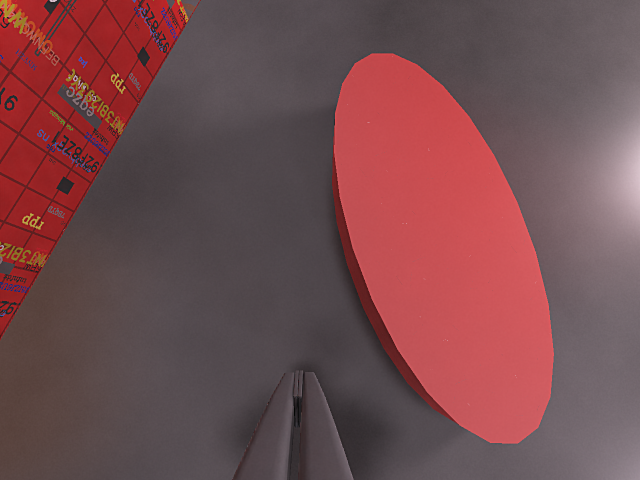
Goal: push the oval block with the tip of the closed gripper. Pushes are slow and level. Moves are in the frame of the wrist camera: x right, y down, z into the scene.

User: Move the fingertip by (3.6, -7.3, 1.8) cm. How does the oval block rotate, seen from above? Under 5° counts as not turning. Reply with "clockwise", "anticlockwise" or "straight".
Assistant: clockwise

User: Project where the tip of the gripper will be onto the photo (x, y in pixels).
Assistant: (378, 218)
